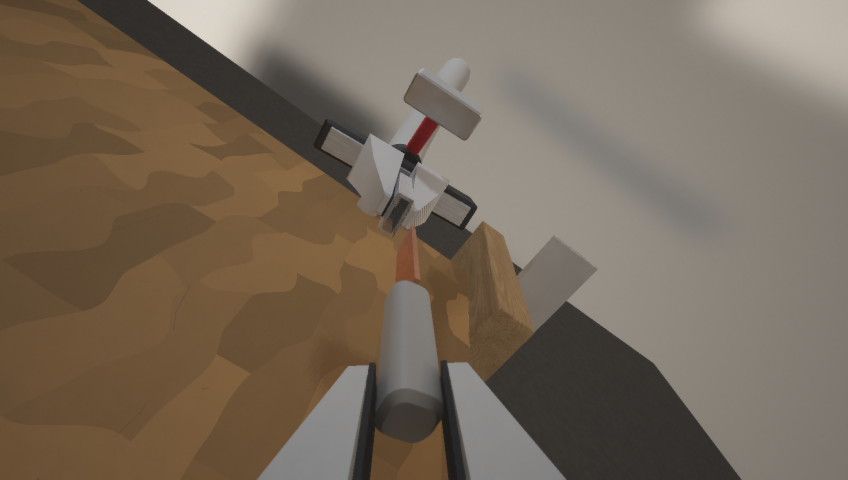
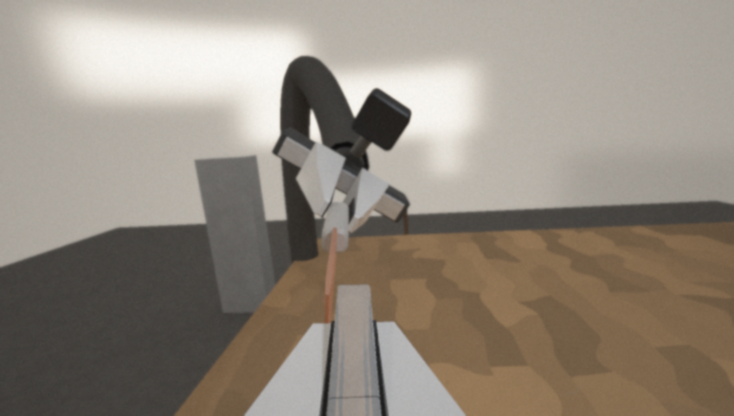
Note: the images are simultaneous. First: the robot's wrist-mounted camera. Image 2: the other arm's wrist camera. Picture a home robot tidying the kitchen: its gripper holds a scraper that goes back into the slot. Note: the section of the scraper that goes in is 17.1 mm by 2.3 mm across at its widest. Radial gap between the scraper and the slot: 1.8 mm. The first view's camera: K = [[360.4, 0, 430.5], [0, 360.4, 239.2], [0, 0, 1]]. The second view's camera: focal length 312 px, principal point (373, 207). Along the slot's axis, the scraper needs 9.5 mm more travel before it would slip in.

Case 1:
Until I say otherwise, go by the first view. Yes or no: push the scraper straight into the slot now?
No. Twist the scraper 3° clockwise, as seen from its back end. Shift the scraper 6.1 mm to the left and 9.2 mm nearer to the camera. Then slide it straight in.
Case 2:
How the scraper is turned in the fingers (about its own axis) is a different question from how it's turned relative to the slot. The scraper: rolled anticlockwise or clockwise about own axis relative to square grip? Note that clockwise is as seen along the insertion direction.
Clockwise
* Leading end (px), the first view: (406, 237)
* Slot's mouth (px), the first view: (395, 215)
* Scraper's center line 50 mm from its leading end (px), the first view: (406, 280)
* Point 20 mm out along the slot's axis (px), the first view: (394, 226)
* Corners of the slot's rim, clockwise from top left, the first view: (400, 196), (409, 202), (391, 233), (381, 228)
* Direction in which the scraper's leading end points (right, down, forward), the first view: [-0.07, -0.35, 0.93]
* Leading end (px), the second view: (326, 314)
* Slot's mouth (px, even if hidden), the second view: (353, 317)
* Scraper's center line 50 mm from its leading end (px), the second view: (333, 253)
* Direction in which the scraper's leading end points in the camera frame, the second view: [0.07, 0.29, -0.95]
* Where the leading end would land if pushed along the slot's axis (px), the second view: (324, 332)
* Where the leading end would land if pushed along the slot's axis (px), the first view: (406, 231)
